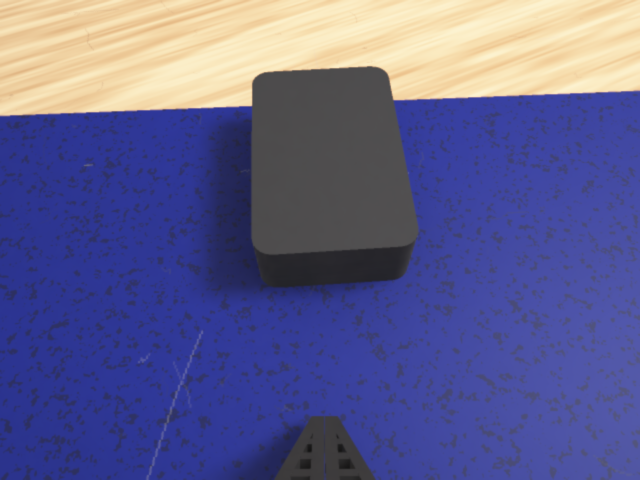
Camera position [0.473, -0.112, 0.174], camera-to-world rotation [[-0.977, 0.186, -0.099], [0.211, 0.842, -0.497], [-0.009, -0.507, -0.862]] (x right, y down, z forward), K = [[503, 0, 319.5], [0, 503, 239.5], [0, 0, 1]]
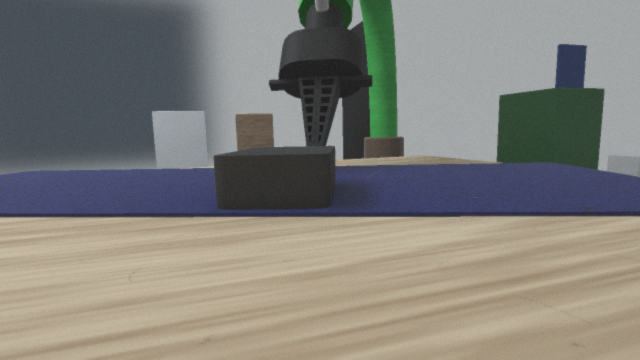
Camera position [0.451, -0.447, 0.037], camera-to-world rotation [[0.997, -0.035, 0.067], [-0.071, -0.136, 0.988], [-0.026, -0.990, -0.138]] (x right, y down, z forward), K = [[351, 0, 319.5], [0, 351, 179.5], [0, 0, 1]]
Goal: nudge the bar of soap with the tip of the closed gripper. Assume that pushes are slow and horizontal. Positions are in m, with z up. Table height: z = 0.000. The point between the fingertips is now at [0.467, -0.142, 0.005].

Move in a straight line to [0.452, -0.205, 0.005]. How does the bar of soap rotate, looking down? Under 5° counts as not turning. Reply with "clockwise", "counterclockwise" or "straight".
straight

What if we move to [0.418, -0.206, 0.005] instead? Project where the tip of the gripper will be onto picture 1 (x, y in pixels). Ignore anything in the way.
[410, 231]

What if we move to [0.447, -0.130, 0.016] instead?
[396, 445]
